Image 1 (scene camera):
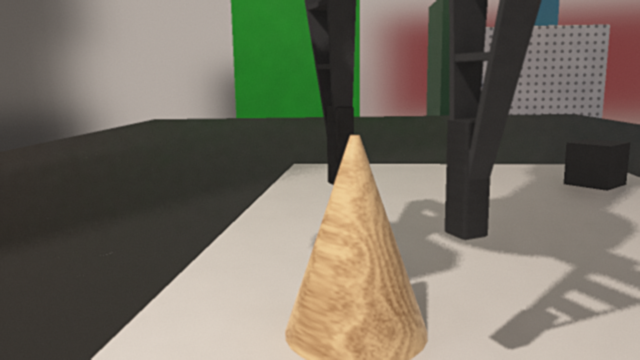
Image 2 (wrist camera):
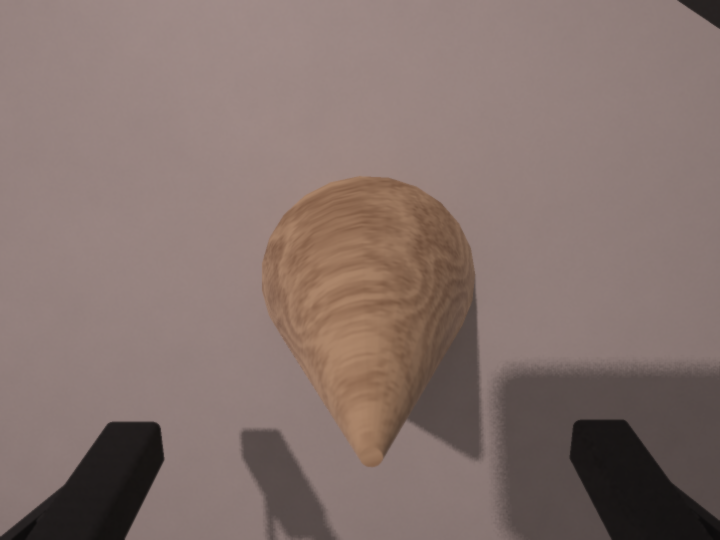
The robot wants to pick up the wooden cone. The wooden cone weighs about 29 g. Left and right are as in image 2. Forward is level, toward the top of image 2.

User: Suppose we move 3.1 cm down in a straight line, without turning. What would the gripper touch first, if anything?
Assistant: Nothing
